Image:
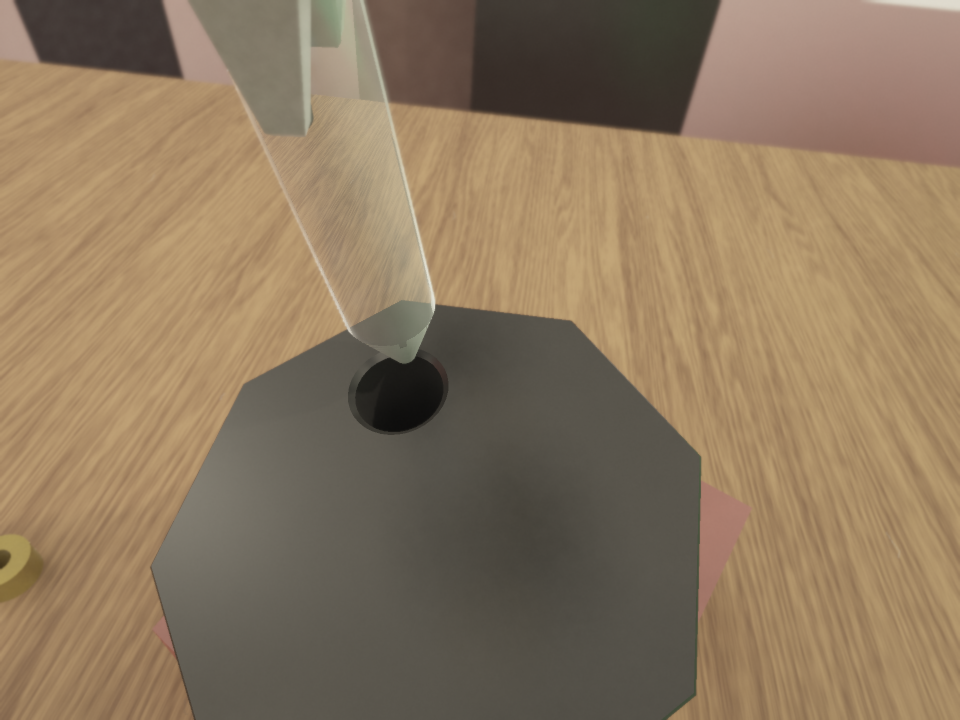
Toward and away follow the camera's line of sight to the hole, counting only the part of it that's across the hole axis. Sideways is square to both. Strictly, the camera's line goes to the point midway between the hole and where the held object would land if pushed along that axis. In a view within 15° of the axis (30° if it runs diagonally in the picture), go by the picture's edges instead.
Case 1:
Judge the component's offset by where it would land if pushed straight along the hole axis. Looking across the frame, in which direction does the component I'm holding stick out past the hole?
To the right.

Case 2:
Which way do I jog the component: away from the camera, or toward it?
toward
